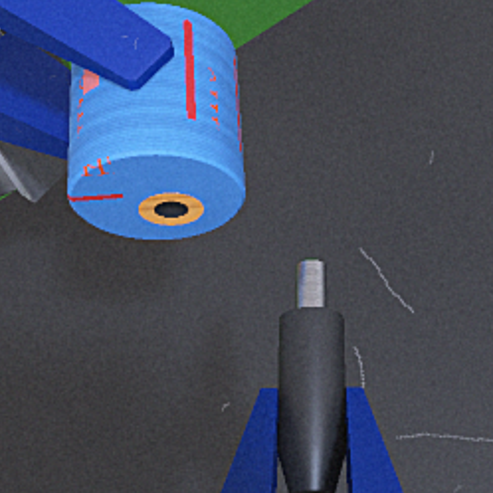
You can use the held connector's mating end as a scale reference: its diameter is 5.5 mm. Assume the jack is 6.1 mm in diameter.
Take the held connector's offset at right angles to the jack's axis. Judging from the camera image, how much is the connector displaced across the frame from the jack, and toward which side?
24.3 mm toward the right
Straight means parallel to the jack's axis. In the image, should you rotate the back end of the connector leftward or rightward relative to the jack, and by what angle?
Rightward, 5.1°
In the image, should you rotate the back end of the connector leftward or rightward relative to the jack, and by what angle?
Rightward, 5.1°
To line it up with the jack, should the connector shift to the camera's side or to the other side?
the camera's side
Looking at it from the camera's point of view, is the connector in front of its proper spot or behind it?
behind
